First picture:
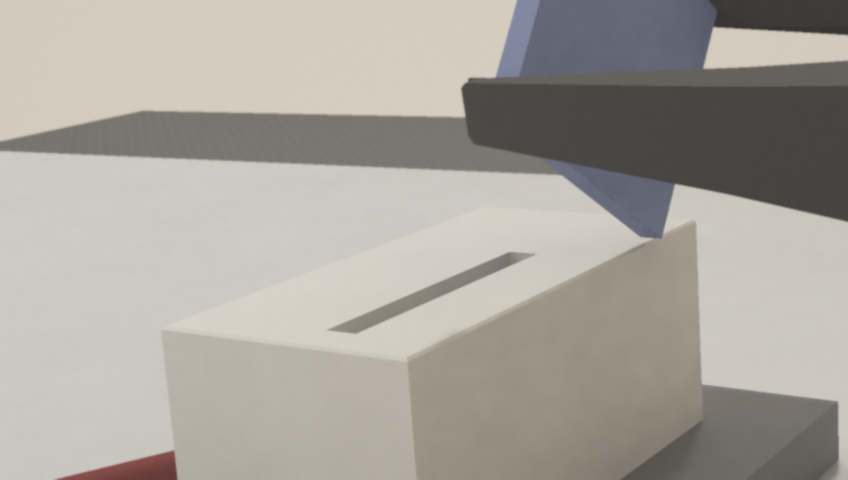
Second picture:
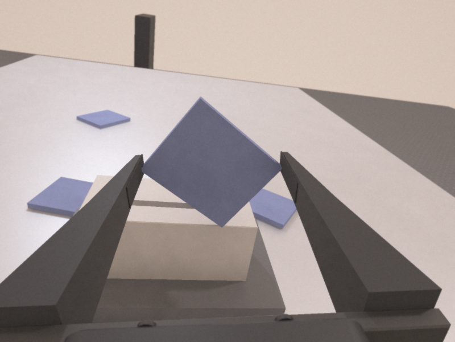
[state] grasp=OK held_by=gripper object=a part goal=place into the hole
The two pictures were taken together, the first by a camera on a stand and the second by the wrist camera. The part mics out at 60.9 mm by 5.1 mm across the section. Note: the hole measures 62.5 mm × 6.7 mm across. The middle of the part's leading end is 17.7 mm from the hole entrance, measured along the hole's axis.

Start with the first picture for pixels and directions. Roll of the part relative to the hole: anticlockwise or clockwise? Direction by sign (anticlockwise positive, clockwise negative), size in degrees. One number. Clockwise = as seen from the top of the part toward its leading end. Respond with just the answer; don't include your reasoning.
-4
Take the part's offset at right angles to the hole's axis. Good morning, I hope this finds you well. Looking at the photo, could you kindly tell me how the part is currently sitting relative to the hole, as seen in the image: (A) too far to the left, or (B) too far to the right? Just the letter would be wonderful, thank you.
B
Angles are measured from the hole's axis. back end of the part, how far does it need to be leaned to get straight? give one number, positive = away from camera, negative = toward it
-29°
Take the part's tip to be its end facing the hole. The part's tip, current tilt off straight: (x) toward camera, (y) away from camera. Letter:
x
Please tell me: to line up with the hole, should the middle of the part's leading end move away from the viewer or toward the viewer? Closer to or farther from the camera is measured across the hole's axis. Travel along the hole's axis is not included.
toward
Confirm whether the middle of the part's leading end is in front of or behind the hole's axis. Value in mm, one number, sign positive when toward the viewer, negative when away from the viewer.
-8
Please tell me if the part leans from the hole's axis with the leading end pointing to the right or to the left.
left
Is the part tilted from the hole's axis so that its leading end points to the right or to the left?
left
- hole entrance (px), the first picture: [439, 289]
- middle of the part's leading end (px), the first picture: [579, 181]
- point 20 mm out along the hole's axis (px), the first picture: [432, 186]
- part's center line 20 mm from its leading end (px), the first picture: [603, 87]
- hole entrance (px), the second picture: [148, 203]
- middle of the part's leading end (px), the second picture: [183, 198]
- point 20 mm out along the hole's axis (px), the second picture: [149, 176]
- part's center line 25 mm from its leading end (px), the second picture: [210, 169]
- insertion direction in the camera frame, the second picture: [-0.15, 0.89, 0.44]
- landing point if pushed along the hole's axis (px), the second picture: [180, 222]
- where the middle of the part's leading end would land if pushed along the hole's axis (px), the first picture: [584, 270]
